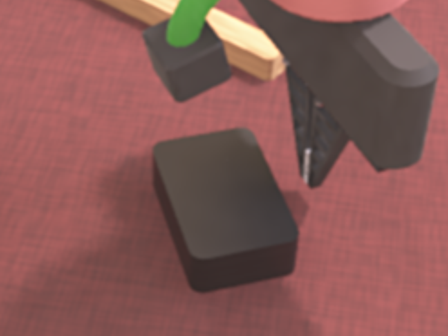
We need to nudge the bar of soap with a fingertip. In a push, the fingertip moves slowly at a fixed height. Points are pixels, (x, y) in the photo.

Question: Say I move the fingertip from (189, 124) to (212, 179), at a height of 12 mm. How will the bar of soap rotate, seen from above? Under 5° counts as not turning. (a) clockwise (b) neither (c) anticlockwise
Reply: b
